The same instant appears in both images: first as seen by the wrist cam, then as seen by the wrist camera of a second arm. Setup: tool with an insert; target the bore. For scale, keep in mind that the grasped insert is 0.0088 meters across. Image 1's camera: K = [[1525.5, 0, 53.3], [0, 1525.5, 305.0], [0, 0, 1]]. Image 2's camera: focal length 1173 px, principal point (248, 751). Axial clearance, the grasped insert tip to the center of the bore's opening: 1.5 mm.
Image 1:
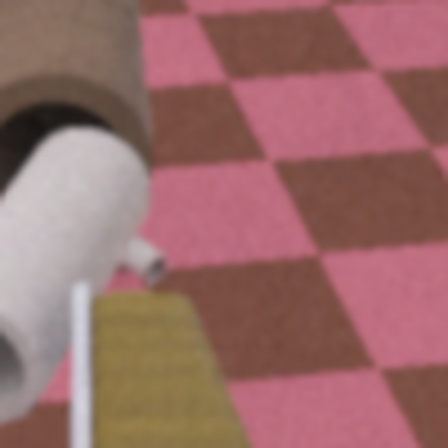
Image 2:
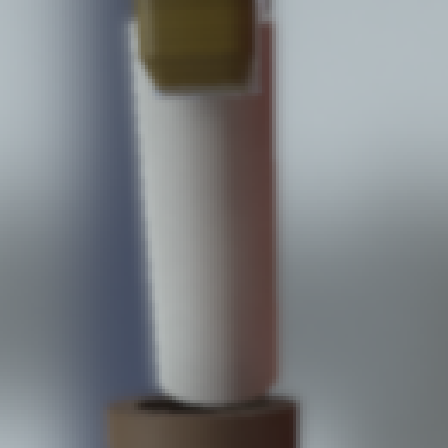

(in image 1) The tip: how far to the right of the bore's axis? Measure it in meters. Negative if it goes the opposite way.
0.0025
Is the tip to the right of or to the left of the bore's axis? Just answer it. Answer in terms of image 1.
right
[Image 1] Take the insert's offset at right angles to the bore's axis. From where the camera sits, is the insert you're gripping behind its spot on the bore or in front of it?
Behind
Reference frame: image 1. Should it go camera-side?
Yes.
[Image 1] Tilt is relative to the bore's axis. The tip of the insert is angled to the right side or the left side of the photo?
It is angled to the right side.
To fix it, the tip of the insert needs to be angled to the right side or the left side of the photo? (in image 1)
It needs to be angled to the left side.
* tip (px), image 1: (90, 187)
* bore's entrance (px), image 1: (54, 164)
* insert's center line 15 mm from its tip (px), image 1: (17, 297)
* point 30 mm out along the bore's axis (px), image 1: (46, 420)
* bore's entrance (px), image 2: (202, 403)
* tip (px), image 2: (219, 378)
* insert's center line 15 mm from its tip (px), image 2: (208, 154)
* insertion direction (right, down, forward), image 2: [0.02, 0.92, 0.40]
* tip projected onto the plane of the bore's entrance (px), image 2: (219, 399)
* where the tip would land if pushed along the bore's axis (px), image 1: (90, 177)
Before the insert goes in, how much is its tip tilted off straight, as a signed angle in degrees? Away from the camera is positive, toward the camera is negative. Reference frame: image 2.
+18°
